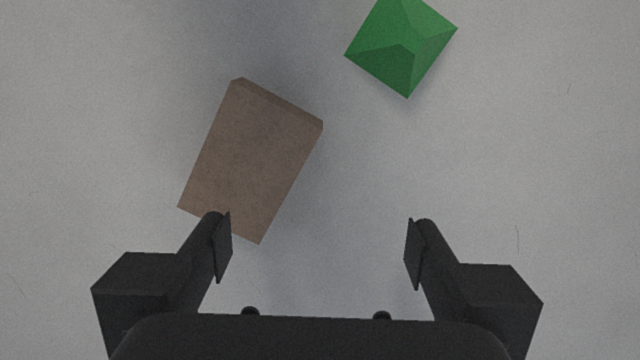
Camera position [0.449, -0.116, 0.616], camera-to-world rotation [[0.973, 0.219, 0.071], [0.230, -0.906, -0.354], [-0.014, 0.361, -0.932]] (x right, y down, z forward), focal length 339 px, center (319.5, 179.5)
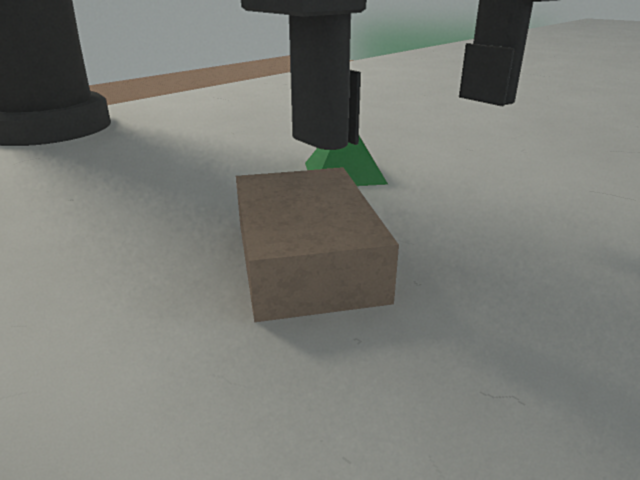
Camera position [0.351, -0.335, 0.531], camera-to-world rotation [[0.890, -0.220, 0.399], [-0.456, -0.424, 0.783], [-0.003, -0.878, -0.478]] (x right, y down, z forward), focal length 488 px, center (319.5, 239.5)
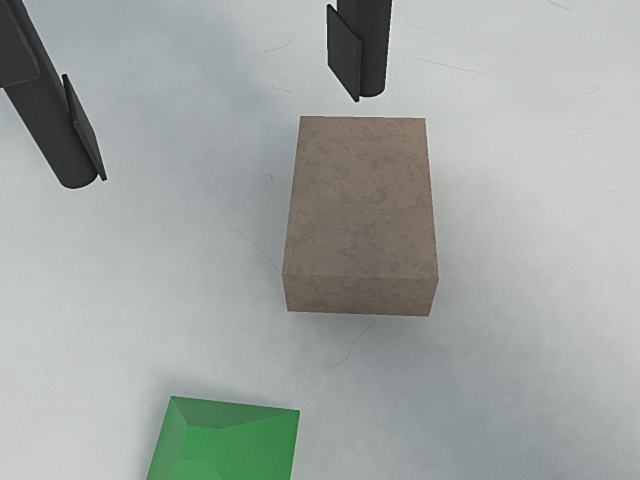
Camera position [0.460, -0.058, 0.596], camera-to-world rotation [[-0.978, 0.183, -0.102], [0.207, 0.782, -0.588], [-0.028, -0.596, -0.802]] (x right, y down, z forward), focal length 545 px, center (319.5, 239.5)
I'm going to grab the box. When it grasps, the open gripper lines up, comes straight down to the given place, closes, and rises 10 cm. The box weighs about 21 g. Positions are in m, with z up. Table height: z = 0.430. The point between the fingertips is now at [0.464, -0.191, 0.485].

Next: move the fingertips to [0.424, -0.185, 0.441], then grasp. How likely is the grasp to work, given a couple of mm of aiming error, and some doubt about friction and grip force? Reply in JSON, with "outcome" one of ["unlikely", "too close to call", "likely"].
{"outcome": "likely"}

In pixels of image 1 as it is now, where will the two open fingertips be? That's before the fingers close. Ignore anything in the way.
[181, 166] and [322, 171]

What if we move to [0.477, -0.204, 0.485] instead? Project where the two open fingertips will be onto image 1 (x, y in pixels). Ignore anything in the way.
[255, 261] and [423, 267]

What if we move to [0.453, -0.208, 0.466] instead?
[214, 236] and [365, 242]

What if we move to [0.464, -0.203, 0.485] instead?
[228, 254] and [397, 260]

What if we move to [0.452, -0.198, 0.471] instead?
[213, 225] and [372, 230]

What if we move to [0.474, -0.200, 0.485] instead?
[250, 253] and [419, 259]

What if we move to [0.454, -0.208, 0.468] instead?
[215, 240] and [368, 245]

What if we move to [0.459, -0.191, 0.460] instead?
[233, 206] and [384, 211]
